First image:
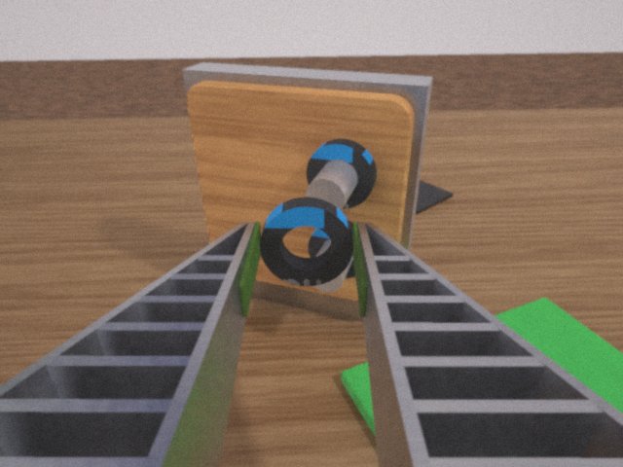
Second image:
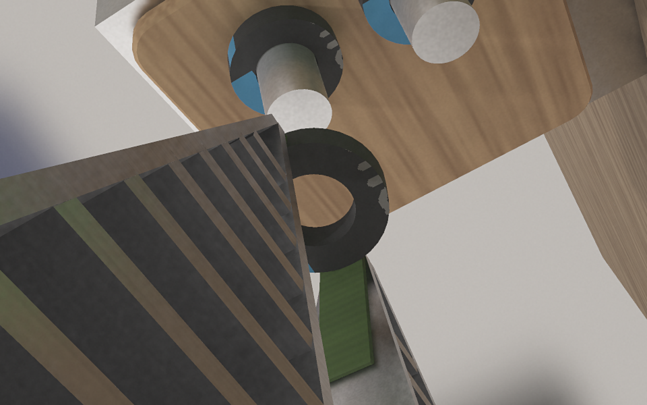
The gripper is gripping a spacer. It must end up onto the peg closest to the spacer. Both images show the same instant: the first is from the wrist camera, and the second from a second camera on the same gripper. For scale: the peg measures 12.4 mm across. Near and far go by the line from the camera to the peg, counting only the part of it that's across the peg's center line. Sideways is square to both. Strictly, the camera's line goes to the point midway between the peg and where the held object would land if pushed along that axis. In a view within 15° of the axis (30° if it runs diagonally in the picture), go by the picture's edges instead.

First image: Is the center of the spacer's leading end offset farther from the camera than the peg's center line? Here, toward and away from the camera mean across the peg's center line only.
No
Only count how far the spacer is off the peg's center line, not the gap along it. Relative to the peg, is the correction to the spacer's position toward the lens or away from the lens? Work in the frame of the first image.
Away from the lens
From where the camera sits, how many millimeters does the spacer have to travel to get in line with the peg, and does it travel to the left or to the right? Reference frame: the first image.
2 mm, to the left
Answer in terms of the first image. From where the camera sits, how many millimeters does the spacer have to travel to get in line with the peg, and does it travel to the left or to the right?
2 mm, to the left
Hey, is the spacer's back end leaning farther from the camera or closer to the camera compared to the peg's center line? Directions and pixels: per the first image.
Closer
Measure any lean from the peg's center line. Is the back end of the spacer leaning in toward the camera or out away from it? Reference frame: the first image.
toward
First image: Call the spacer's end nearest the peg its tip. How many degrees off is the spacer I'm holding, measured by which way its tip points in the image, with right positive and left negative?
-15°
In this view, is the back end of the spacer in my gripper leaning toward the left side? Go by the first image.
No
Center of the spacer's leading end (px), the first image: (307, 237)
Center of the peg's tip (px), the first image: (325, 197)
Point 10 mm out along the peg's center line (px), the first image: (314, 213)
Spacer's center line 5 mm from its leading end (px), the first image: (306, 247)
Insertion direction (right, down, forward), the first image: [0.31, -0.50, 0.81]
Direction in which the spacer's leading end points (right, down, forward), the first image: [0.00, -0.50, 0.87]
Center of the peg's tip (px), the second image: (299, 116)
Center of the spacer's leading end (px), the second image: (314, 193)
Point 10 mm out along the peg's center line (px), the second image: (308, 151)
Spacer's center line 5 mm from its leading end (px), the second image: (314, 208)
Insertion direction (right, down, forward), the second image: [-0.18, -0.69, 0.70]
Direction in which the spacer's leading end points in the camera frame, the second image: [0.00, -0.50, 0.87]
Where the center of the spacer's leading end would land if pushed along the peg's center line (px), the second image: (293, 109)
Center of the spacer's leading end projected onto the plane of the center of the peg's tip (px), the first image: (332, 198)
